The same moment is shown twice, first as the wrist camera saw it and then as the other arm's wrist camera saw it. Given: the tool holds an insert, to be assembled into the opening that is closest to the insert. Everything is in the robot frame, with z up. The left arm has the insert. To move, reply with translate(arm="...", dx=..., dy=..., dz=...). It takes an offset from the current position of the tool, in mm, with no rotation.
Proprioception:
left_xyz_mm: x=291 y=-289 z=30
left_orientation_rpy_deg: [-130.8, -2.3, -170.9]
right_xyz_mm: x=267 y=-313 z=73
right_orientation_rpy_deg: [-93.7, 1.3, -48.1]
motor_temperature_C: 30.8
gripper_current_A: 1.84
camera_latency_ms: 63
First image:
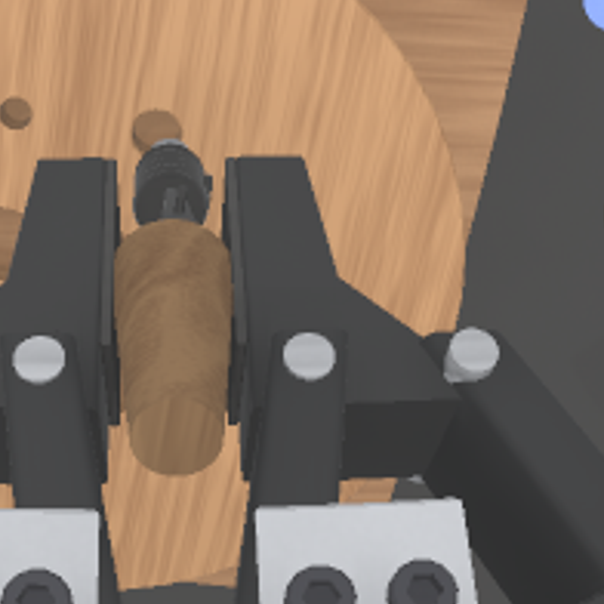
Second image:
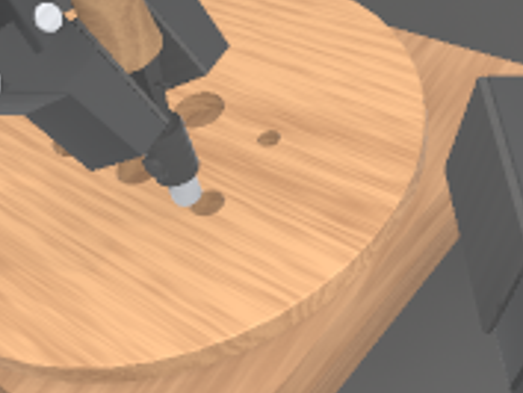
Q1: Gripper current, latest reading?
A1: 1.84 A
